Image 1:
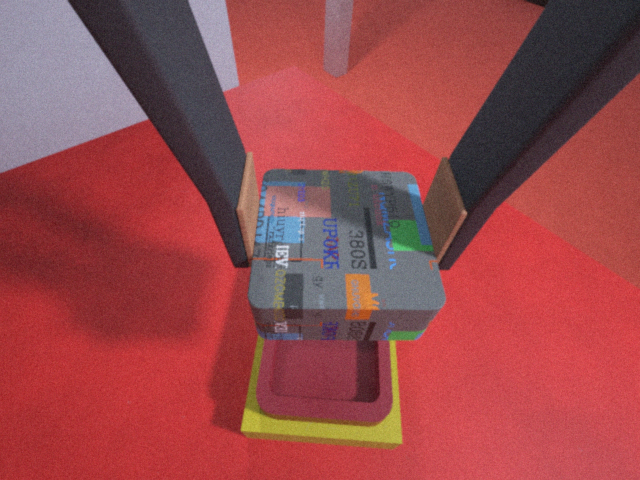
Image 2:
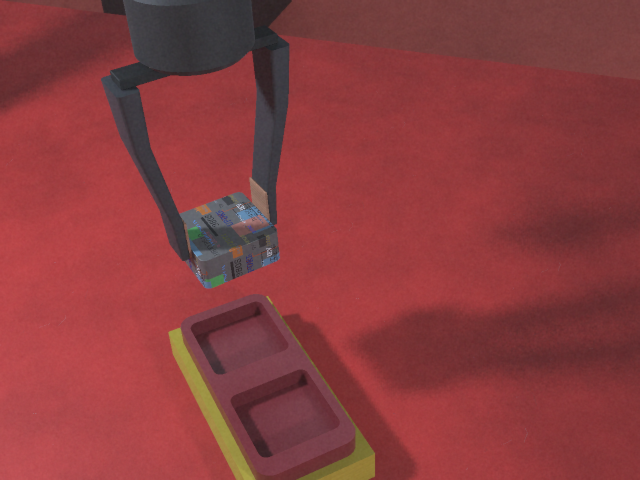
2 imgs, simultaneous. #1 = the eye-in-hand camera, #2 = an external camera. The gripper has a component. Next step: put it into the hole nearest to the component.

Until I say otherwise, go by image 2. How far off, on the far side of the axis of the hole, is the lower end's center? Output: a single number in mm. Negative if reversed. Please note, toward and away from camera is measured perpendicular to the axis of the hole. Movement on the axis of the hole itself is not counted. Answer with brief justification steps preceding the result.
Image 2: lower end at (226, 252), hole at (238, 336)
Image 1: lower end at (337, 268), hole at (326, 343)
Let g be the gap along the axis, d the offset away from image 2's camera, and s the offset to the right in image 2
s ≈ -0.6 mm
In image 2 it looks 55.7 mm out along the axis: 0.71 g + 0.71 d = 55.7
In image 1 it looks 26.7 mm out along the axis: 0.35 g - 0.91 d + 0.21 s = 26.7
Solving: g = 77.9 mm, d = 0.5 mm
So: 0.5
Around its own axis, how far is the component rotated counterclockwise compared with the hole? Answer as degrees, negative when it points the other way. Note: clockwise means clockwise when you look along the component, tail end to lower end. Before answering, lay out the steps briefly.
Across its lower end, its midline runs from (189, 267) to (262, 237)
Matched to the hole, that would run from (187, 265) to (264, 239)
So it's rolled about 4° counterclockwise
So: 4
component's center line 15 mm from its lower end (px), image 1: (341, 244)
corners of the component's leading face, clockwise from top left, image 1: (268, 211), (399, 213), (424, 341), (255, 340)
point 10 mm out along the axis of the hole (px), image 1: (327, 337)
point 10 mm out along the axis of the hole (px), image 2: (237, 326)
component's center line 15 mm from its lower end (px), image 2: (223, 234)
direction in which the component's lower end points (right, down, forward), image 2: [0.05, 0.78, 0.63]
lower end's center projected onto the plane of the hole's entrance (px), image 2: (238, 335)
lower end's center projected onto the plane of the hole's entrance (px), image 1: (327, 345)
